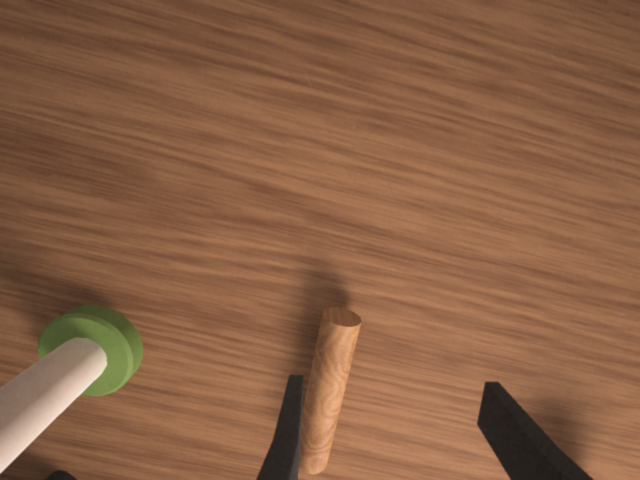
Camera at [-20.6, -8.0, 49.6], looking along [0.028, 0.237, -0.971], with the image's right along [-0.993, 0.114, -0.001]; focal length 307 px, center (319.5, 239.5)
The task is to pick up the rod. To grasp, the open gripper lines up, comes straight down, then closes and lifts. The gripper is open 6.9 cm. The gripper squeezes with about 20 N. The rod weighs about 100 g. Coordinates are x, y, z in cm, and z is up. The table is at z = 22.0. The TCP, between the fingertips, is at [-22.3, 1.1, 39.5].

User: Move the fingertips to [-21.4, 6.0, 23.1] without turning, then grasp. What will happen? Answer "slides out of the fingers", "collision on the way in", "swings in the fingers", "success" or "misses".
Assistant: success
